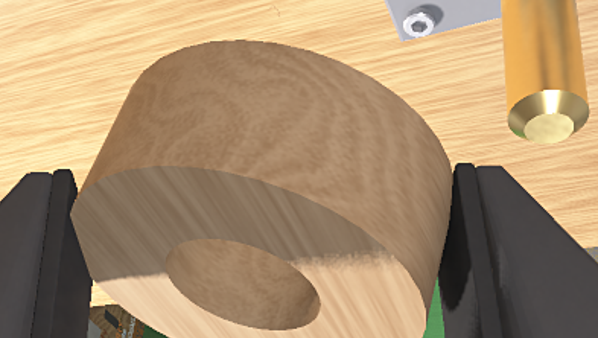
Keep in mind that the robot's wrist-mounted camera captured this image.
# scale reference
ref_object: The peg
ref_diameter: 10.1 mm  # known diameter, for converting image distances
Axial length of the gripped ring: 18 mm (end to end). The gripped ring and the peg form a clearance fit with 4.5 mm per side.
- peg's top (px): [548, 128]
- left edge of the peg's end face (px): [524, 129]
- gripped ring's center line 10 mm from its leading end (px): [262, 230]
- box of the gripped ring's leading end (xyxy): [125, 38, 453, 265]
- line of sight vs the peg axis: 50°
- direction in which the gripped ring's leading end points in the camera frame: [0.29, -0.82, 0.50]
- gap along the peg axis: 8 mm
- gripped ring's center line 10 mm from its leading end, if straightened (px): [277, 233]
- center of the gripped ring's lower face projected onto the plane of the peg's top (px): [289, 121]
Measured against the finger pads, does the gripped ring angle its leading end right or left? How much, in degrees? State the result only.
17° right
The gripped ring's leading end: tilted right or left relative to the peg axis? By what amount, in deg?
11° right
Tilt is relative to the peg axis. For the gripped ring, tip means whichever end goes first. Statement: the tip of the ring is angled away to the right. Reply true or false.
true
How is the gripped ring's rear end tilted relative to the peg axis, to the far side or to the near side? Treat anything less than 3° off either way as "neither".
neither
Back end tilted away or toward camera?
toward
